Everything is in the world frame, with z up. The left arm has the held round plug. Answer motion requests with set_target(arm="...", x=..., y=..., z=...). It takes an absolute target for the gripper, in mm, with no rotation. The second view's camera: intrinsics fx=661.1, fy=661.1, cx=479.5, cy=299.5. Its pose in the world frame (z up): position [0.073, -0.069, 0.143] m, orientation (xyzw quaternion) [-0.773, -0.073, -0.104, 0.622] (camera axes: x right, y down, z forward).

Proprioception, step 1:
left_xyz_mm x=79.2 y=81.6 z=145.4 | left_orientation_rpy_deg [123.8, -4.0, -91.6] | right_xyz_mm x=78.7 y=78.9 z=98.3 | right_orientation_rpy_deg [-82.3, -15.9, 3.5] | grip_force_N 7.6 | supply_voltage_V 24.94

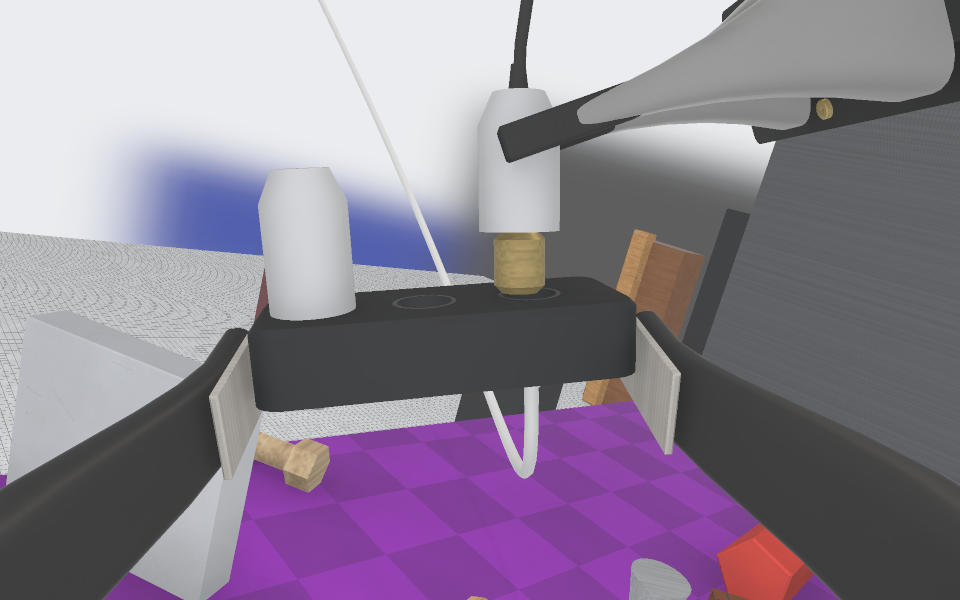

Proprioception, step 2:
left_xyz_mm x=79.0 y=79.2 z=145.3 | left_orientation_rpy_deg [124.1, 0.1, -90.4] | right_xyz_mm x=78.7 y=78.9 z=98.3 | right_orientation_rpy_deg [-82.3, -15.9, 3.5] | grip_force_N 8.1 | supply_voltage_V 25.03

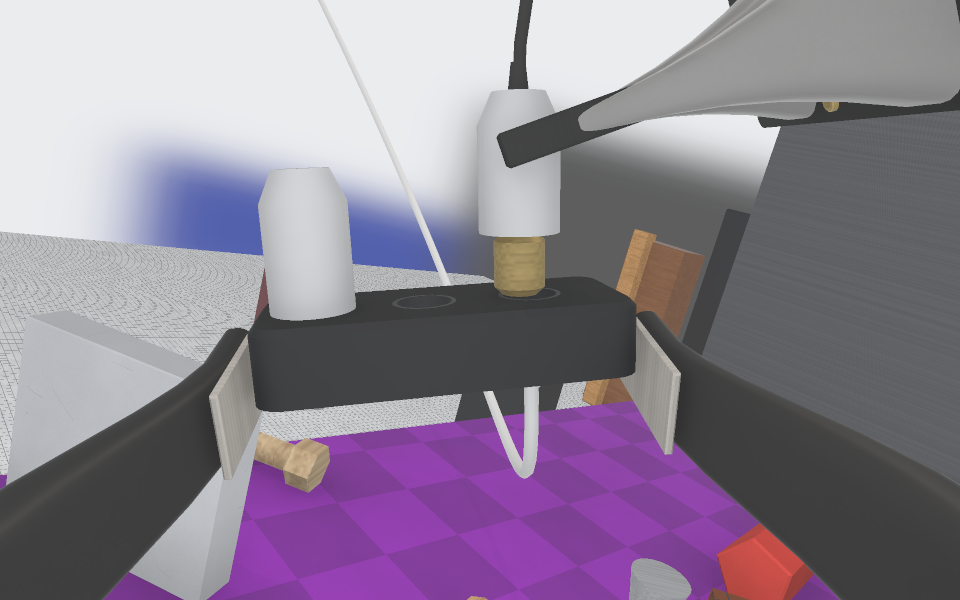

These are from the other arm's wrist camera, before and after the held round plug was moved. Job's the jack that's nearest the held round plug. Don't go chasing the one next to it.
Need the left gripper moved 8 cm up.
set_target(arm="left", x=79.0, y=79.2, z=225.3)

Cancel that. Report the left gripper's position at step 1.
x=79.2 y=81.6 z=145.4

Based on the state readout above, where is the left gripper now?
x=79.0 y=79.2 z=145.3

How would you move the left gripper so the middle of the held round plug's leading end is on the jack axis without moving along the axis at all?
set_target(arm="left", x=81.1, y=79.2, z=145.9)
